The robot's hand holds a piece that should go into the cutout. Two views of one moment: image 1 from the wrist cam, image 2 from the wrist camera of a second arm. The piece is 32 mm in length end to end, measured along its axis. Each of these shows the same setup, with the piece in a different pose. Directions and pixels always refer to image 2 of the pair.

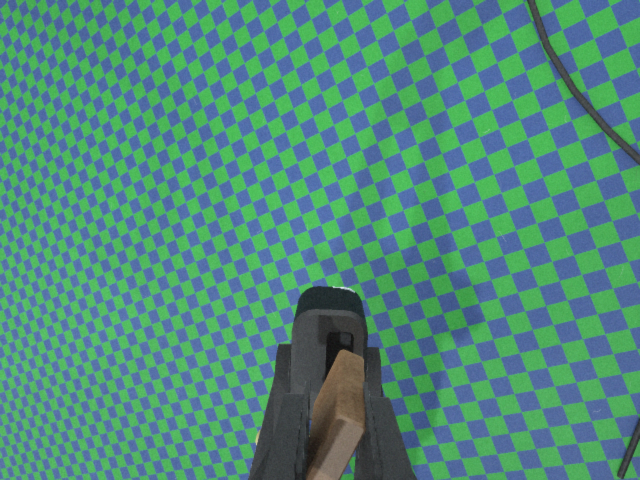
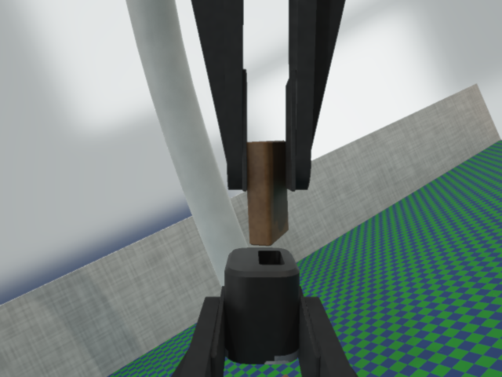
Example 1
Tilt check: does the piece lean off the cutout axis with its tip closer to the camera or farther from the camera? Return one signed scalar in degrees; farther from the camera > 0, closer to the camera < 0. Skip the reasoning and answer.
4.6

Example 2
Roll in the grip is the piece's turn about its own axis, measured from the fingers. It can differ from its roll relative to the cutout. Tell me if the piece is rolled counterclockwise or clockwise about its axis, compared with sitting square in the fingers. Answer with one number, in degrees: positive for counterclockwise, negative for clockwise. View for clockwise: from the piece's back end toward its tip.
-21.2

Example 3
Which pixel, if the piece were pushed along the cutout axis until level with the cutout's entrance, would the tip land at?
[270, 258]

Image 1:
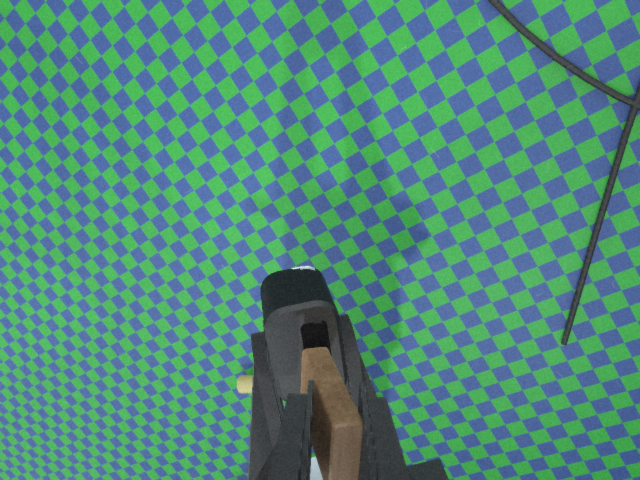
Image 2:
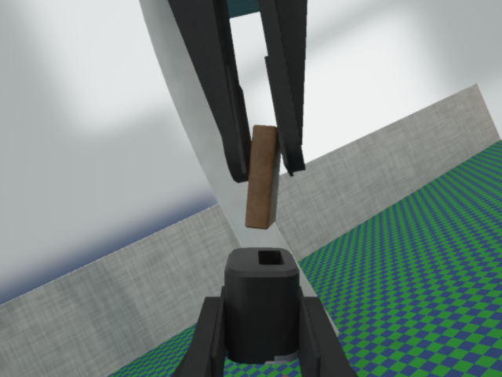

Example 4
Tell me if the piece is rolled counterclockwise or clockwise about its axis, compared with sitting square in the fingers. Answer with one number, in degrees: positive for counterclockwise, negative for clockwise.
-0.8

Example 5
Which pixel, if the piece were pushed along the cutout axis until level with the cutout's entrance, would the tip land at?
[261, 257]

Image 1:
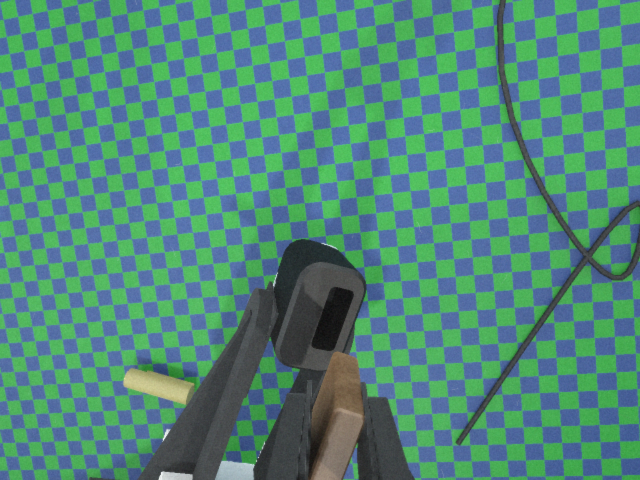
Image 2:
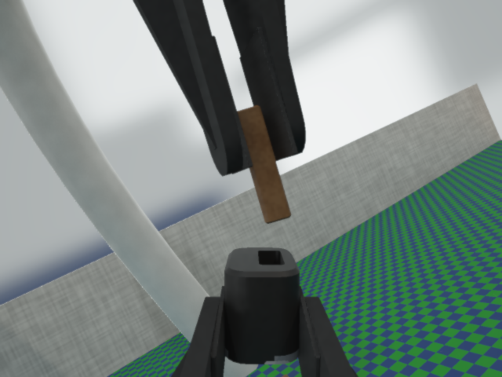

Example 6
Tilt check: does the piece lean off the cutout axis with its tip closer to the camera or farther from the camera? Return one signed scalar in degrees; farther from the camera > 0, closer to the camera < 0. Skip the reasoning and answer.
-0.1

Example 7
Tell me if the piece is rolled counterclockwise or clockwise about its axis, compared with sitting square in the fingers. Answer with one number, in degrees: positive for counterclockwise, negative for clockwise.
-16.8

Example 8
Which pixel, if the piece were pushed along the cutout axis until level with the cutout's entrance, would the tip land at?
[276, 267]

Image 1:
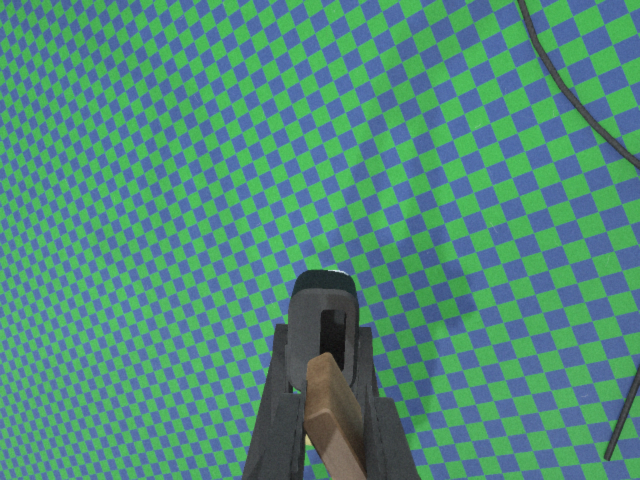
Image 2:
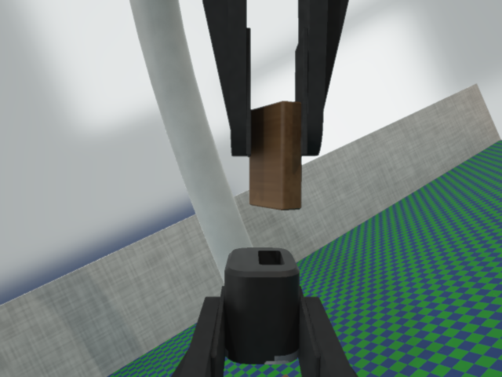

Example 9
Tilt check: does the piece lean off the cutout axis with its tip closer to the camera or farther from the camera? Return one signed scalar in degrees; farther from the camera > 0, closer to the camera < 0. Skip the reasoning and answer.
0.0

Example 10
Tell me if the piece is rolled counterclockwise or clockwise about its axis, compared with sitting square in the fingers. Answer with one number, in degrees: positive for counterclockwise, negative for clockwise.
29.6

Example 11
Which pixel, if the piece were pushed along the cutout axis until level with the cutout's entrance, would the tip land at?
[273, 261]

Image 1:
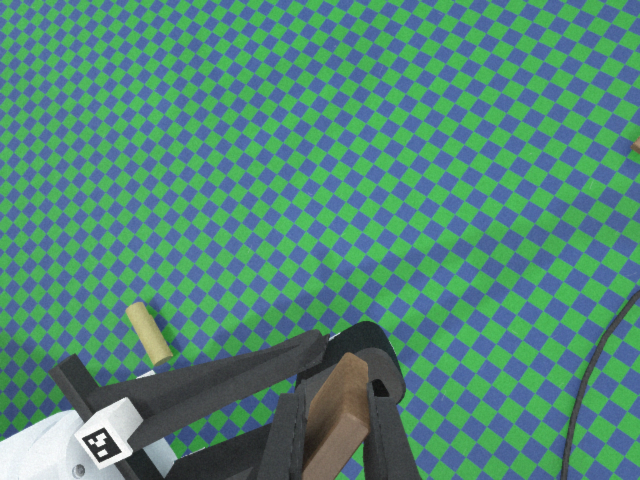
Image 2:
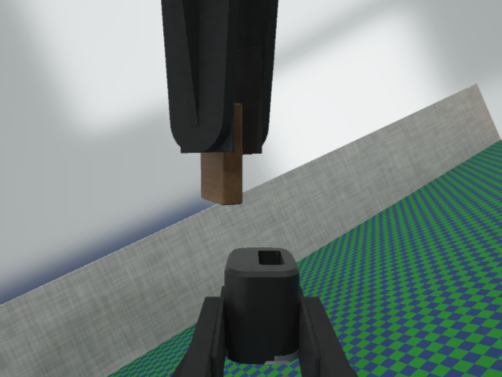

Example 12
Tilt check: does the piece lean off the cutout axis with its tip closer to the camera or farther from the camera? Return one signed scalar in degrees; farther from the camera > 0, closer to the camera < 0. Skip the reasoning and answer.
3.4

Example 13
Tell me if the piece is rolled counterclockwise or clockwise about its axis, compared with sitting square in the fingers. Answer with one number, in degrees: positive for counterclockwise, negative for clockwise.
-30.3

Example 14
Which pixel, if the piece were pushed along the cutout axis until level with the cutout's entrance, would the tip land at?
[221, 255]
